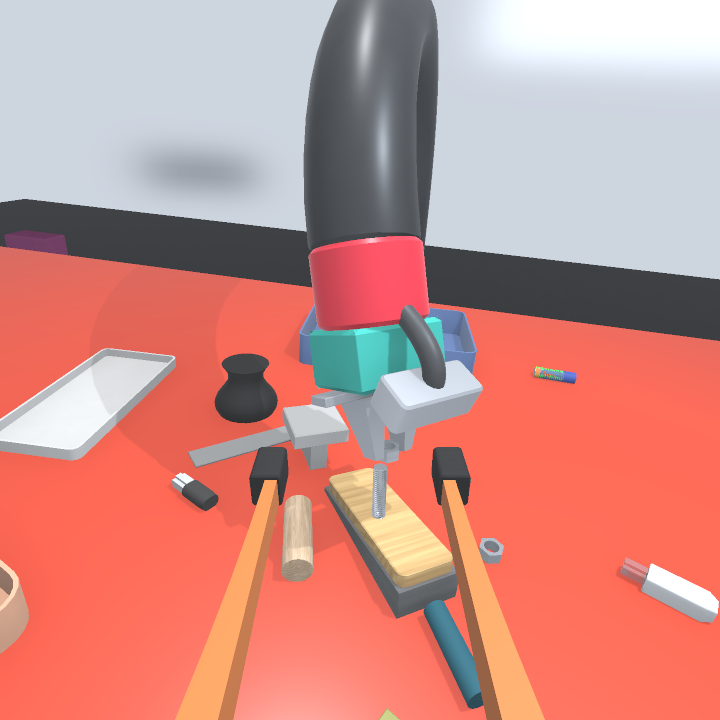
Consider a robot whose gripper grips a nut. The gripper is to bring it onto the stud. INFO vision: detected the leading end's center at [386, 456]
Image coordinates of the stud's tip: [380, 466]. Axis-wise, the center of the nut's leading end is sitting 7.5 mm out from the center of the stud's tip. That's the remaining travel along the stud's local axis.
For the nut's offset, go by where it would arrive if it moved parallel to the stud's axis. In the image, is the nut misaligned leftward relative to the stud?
No
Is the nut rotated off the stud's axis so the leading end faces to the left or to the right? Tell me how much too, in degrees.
Left, 2°
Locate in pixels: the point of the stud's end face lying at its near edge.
[380, 470]
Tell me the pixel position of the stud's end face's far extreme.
[380, 463]
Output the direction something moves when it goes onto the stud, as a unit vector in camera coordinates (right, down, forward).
[-0.02, 0.95, 0.31]
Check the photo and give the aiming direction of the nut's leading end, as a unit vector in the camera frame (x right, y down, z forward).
[-0.06, 0.94, 0.33]
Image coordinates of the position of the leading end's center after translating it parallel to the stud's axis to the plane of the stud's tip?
[386, 466]
